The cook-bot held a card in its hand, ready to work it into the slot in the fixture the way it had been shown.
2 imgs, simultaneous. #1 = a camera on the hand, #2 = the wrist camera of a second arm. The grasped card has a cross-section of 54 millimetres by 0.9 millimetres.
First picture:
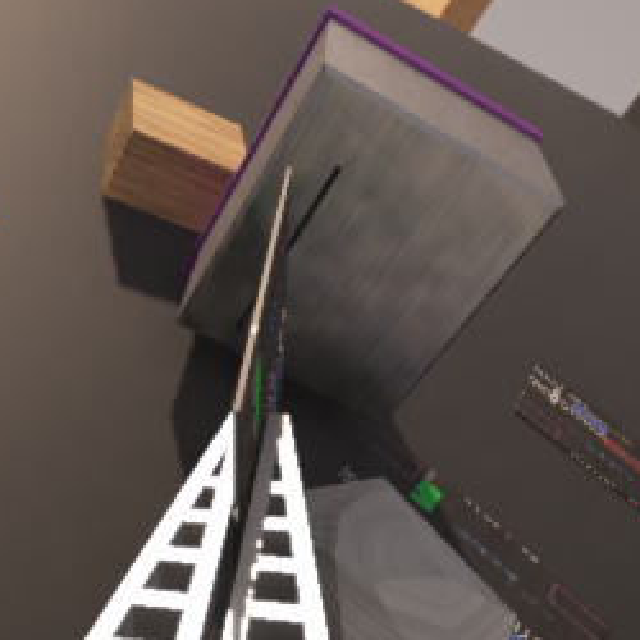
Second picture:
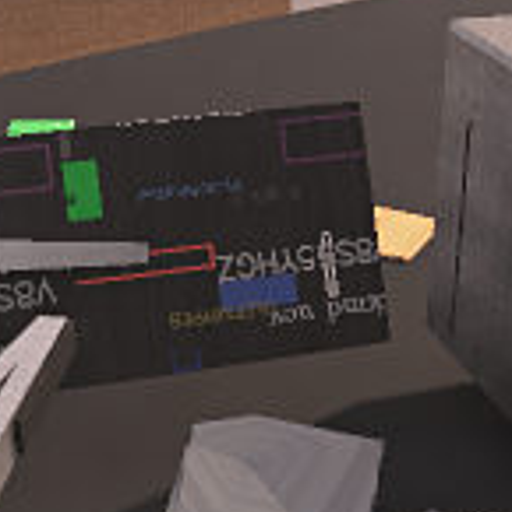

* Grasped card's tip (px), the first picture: (285, 279)
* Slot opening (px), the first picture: (283, 255)
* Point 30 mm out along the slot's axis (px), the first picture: (273, 316)
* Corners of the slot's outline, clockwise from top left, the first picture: (334, 167), (340, 170), (238, 332), (233, 330)
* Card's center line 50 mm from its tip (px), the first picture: (261, 410)
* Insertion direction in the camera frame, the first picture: [0.10, -0.56, 0.82]
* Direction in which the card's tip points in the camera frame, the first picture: [0.11, -0.55, 0.83]
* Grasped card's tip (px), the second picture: (375, 221)
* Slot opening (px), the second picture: (460, 231)
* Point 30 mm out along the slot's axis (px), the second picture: (337, 247)
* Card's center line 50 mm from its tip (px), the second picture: (154, 248)
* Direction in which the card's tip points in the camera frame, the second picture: [0.94, -0.12, 0.32]
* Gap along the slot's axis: 21.1 mm
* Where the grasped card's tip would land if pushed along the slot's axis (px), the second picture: (460, 210)
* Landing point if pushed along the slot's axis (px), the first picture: (291, 239)

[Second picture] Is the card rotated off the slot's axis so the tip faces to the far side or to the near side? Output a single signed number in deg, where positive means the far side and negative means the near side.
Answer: -1

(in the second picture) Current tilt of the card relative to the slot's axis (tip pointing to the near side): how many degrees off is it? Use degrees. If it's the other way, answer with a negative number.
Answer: +1

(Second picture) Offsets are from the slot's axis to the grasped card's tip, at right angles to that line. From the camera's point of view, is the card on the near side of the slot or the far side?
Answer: The near side.

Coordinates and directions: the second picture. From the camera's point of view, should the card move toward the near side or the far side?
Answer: Toward the far side.

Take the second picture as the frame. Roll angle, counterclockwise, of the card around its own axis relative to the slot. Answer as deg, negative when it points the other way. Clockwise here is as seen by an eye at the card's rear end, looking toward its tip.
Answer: +27

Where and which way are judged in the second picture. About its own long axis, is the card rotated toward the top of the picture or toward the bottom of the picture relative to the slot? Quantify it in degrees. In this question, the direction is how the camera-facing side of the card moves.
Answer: Up, 27°

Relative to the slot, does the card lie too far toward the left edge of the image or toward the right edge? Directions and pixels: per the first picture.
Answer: It lies too far toward the right edge.

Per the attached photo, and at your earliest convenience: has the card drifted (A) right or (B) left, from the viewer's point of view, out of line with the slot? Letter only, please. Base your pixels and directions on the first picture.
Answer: A
